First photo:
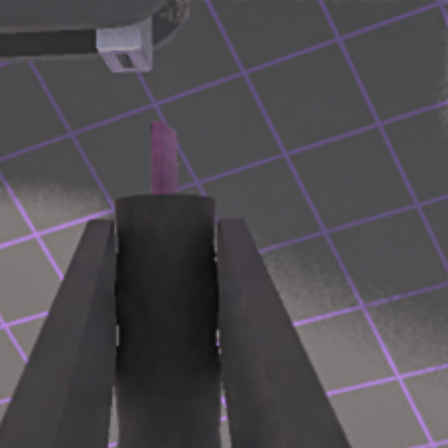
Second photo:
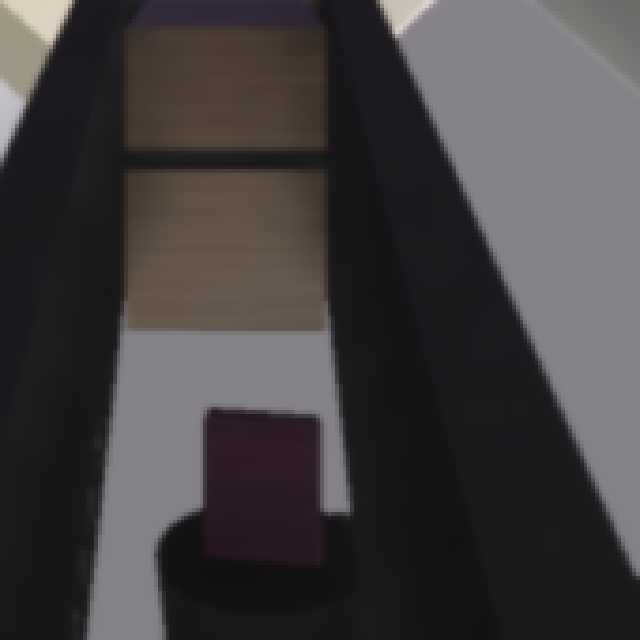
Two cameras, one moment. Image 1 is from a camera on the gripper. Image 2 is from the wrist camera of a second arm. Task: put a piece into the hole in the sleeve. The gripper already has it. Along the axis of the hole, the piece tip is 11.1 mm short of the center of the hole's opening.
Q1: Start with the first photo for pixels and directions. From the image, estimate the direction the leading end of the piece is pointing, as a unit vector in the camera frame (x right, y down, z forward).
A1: [-0.01, -0.94, 0.34]
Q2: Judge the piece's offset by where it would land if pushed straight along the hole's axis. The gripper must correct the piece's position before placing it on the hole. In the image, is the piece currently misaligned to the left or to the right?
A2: To the right
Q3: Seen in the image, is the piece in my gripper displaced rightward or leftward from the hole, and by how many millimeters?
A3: Rightward, 5.8 mm
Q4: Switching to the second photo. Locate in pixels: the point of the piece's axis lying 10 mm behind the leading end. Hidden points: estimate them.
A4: [262, 542]
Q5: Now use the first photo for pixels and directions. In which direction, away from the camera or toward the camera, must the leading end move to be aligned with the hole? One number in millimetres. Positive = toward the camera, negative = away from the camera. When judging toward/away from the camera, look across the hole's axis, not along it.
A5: -3.6
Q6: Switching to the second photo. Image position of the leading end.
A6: [262, 416]
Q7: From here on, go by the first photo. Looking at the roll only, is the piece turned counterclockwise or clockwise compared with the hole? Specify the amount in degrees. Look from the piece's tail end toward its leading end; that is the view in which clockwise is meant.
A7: Counterclockwise, 9 degrees
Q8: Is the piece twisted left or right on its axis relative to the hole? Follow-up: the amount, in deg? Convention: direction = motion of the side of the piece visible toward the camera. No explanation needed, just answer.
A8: Left, 9 degrees
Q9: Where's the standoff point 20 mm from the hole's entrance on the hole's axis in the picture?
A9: [126, 190]
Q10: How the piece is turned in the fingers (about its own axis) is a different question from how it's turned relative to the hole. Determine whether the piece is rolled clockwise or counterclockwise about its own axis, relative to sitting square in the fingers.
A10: Counterclockwise
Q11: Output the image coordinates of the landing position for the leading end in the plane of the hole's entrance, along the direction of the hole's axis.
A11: [162, 55]
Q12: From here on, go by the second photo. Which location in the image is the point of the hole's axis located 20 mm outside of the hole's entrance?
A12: [225, 576]
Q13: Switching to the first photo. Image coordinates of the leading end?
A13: [164, 127]
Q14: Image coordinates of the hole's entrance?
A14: [125, 61]
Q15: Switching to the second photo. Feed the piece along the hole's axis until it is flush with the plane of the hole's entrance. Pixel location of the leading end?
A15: [263, 275]
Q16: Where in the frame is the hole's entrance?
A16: [225, 312]
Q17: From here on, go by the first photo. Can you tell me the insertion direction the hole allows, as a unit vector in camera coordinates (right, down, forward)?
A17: [-0.01, -0.94, 0.34]
